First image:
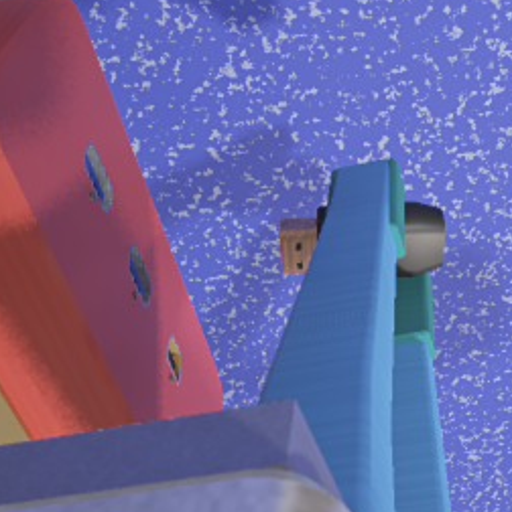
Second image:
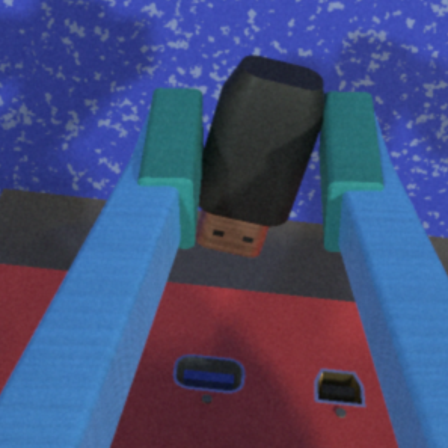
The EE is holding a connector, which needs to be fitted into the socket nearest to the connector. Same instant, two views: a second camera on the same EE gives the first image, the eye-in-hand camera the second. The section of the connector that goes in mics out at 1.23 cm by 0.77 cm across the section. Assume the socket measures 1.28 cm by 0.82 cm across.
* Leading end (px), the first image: (281, 246)
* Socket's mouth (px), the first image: (139, 275)
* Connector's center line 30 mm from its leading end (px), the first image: (414, 239)
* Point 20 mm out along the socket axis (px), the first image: (229, 258)
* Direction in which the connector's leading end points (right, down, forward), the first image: [-0.99, 0.05, -0.09]
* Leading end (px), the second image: (228, 240)
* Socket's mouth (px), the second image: (209, 373)
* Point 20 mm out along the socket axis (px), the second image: (219, 293)
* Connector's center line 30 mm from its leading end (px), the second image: (273, 102)
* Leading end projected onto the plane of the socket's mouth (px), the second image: (211, 369)
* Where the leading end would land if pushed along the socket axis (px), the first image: (141, 273)
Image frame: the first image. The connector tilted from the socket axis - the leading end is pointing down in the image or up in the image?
Up
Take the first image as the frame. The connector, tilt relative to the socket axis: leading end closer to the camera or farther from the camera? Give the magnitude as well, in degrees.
Closer, 5°
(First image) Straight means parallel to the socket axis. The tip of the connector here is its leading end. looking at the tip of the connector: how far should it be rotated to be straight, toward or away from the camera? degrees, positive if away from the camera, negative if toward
+5°
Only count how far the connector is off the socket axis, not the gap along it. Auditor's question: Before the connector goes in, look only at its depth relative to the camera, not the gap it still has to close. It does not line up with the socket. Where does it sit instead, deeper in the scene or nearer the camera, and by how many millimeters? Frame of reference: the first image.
Deeper in the scene, 1.2 mm
